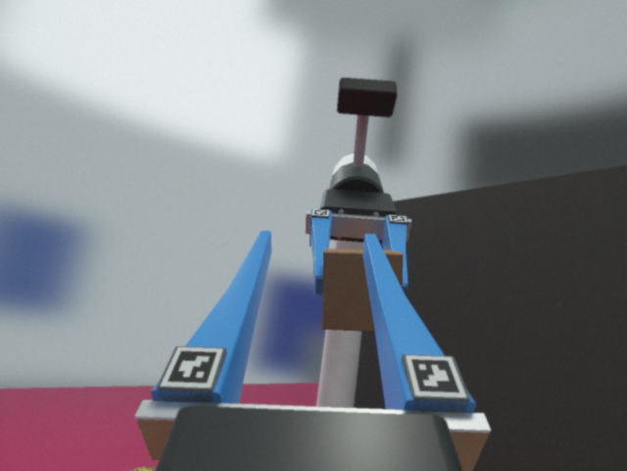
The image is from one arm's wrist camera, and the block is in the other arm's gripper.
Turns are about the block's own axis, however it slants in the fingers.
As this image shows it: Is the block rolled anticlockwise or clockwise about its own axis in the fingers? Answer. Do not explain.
Anticlockwise
